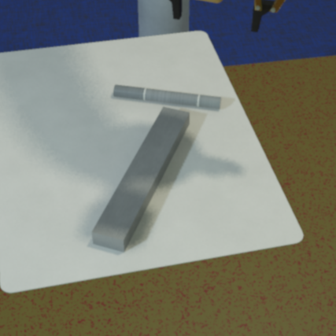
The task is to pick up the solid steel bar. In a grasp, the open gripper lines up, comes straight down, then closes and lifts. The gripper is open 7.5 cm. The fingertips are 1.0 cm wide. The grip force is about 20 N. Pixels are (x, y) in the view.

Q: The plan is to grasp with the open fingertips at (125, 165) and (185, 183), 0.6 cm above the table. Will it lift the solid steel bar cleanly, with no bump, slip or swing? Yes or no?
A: Yes
